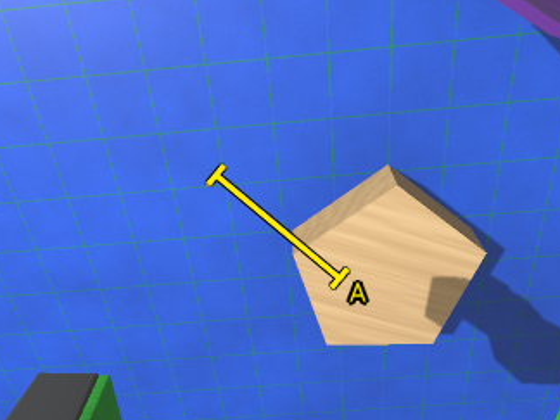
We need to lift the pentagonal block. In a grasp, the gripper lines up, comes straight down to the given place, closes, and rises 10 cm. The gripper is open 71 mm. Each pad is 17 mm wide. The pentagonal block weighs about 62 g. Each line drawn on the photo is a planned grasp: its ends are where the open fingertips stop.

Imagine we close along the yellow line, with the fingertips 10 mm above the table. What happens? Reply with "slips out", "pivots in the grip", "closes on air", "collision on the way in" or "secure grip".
collision on the way in
